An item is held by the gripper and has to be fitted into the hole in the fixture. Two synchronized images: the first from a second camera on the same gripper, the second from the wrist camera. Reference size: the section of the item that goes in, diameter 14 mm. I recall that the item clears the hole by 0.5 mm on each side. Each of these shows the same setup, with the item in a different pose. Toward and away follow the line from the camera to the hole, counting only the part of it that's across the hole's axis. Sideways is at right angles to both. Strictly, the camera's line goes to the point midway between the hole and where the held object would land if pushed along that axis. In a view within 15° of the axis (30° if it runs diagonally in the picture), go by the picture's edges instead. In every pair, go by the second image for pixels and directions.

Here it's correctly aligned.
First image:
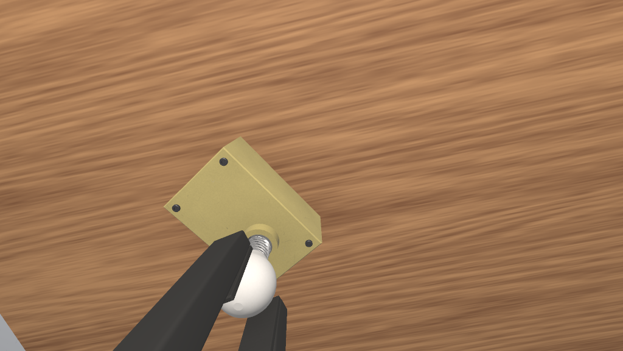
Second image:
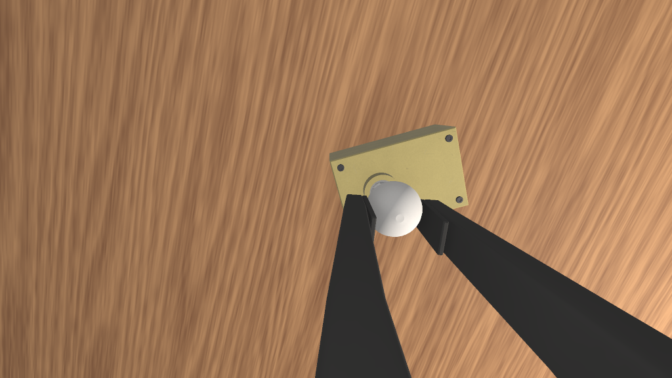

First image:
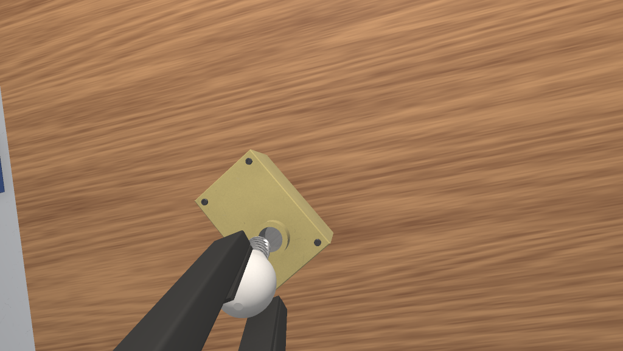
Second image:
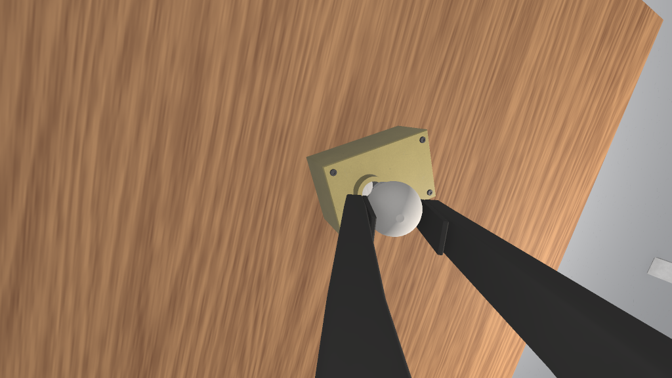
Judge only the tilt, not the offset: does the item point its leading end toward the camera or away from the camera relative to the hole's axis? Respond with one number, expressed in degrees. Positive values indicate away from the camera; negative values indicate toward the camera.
+18
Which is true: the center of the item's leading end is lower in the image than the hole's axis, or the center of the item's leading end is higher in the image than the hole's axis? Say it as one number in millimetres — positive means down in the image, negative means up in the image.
-3.0

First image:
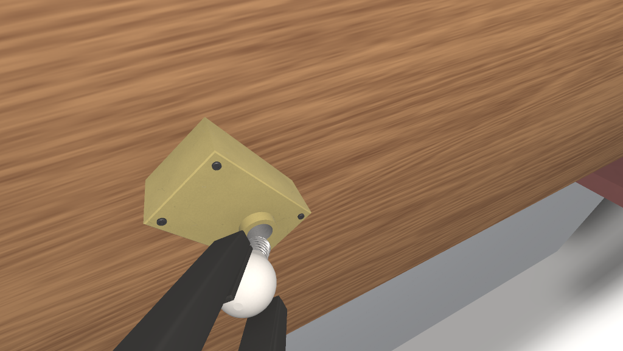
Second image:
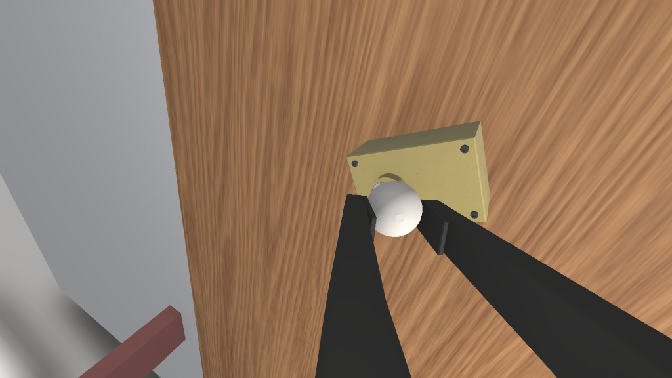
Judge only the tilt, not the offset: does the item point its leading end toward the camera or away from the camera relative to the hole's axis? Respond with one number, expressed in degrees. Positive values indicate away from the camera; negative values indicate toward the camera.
+27
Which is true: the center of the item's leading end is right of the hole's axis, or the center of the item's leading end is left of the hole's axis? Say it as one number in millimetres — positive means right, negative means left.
-2.7

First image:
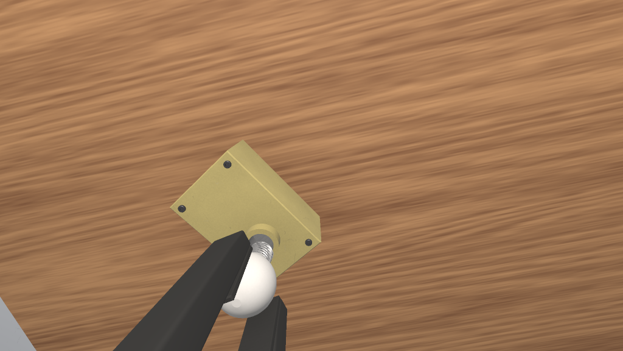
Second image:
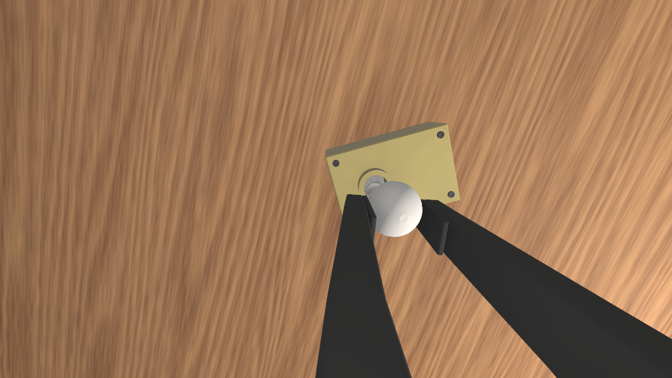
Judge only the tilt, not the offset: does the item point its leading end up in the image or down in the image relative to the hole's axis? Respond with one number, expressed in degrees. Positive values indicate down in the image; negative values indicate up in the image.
-1
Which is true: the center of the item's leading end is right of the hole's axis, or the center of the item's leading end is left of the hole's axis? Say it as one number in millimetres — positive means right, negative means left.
-1.1
